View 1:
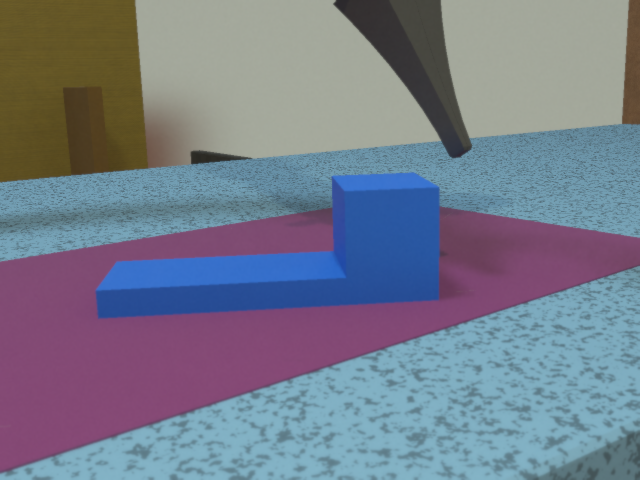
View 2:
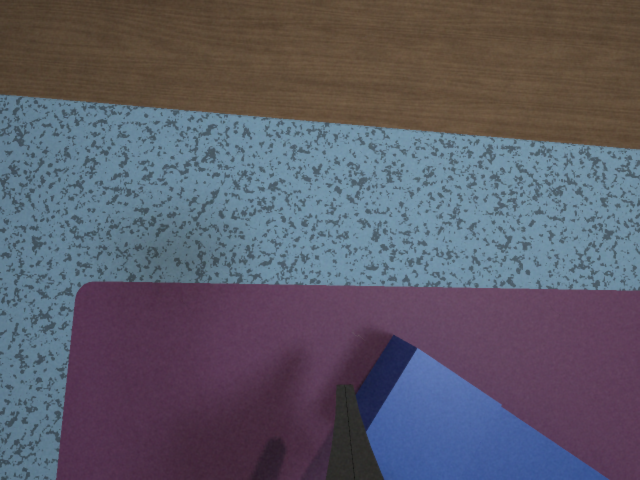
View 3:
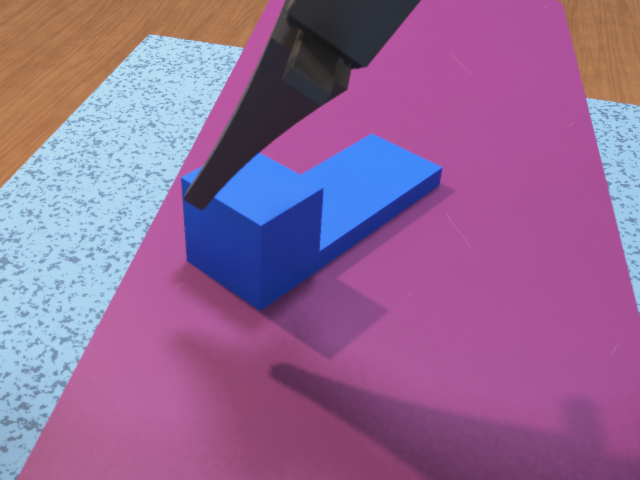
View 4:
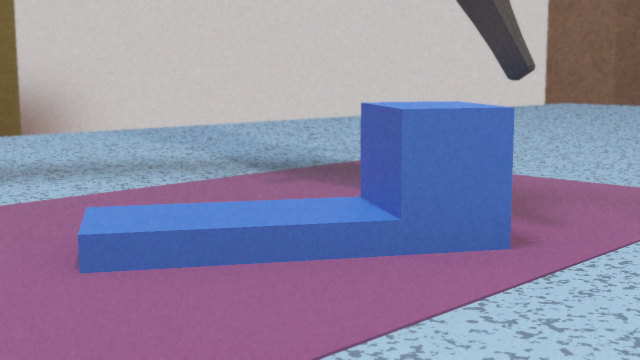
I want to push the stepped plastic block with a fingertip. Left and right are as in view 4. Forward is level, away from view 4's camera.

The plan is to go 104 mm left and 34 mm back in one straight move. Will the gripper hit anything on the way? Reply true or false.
false
